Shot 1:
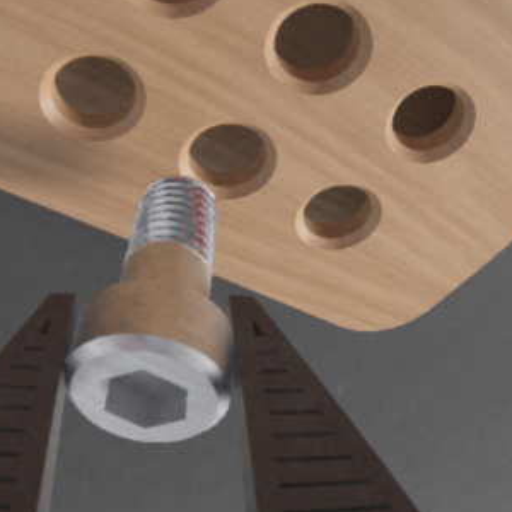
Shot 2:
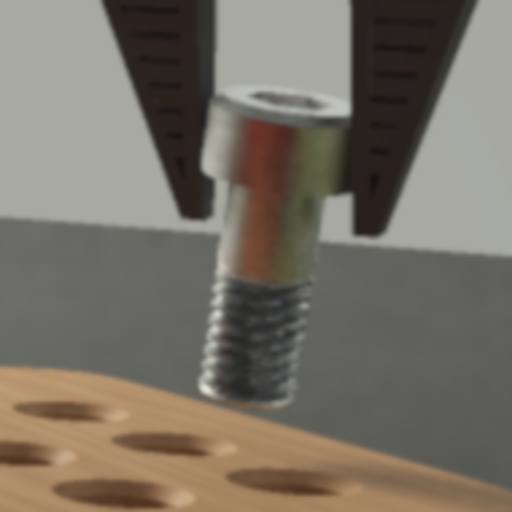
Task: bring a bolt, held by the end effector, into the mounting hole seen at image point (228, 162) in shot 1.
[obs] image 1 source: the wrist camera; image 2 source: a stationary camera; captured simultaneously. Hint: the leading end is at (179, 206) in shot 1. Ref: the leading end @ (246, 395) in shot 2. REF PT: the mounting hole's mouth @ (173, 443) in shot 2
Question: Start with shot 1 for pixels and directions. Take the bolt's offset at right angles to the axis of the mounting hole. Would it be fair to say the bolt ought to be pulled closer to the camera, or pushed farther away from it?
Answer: pulled
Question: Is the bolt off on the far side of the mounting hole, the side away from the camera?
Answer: Yes
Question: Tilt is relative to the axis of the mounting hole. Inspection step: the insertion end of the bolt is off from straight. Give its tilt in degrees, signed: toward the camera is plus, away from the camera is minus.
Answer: -7°
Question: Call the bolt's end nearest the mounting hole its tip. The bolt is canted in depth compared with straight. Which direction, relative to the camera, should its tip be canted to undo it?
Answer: Toward the camera
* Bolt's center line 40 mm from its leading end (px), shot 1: (152, 354)
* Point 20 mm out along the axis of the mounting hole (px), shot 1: (236, 227)
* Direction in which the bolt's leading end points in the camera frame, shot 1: [0.17, -0.64, 0.75]
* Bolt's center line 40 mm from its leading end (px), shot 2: (282, 156)
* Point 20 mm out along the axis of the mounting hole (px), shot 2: (182, 323)
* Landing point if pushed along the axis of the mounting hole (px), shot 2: (242, 448)
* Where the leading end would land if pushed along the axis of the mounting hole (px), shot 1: (178, 178)
